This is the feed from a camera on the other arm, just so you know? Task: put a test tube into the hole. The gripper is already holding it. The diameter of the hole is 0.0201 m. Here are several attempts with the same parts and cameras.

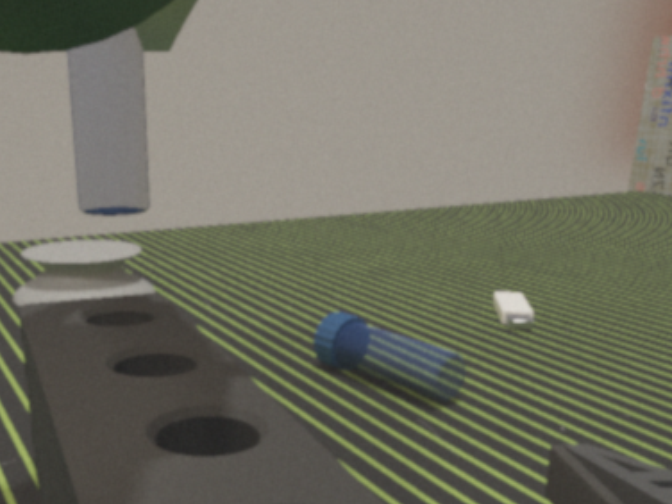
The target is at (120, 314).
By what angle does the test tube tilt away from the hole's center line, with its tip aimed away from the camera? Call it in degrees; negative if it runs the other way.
0
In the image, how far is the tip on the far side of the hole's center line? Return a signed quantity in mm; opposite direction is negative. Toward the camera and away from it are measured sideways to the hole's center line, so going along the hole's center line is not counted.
0.0
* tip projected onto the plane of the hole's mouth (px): (120, 314)
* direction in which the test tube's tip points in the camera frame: [0.00, 0.94, 0.34]

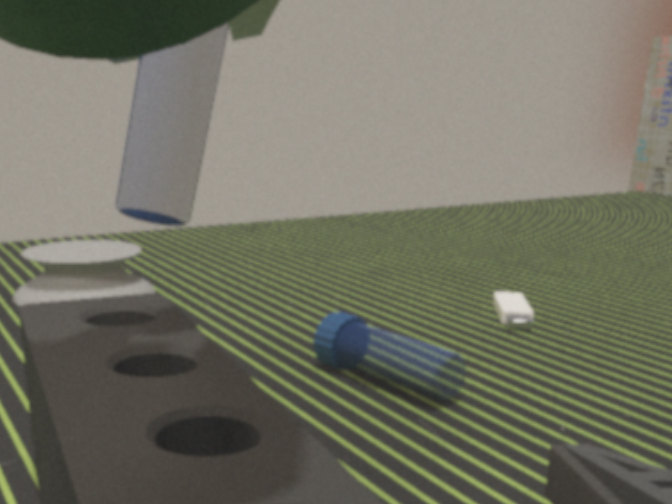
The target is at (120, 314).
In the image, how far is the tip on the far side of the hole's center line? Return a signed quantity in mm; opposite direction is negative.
-16.3
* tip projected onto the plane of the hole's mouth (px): (156, 329)
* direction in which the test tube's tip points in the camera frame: [-0.22, 0.92, 0.33]

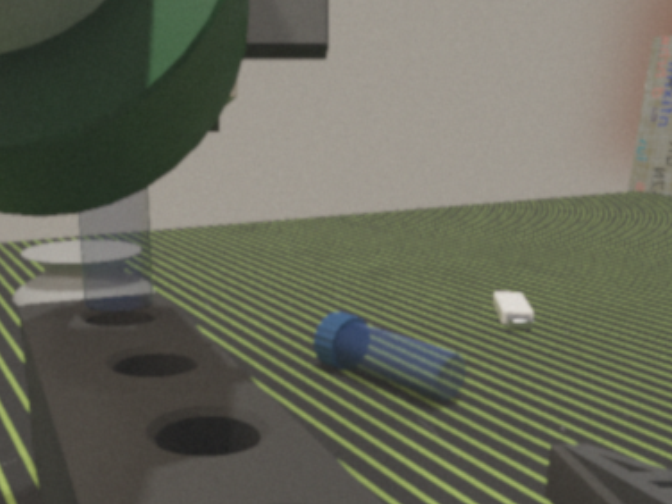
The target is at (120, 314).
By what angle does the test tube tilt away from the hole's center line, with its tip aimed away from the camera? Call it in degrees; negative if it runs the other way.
0
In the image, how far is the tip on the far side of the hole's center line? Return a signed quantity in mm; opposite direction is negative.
-0.1
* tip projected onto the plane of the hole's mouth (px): (119, 314)
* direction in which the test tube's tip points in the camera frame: [0.00, 0.94, 0.34]

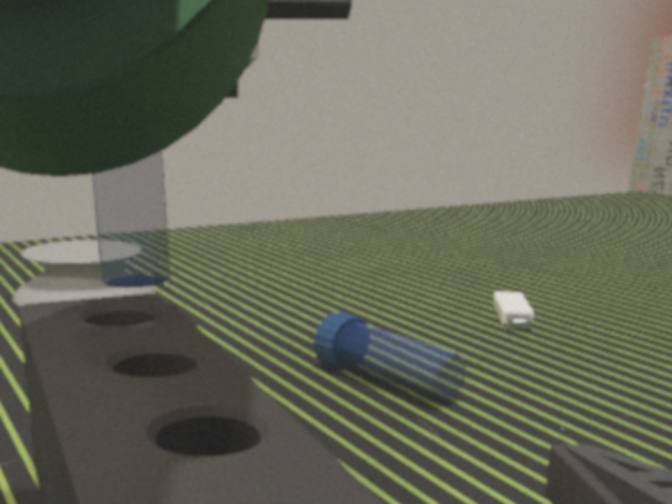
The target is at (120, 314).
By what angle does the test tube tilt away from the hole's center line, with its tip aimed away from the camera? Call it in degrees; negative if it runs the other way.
-2
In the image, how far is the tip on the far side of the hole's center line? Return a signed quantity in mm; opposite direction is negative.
-1.4
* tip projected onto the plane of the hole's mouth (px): (138, 315)
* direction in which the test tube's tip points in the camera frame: [0.03, 0.95, 0.32]
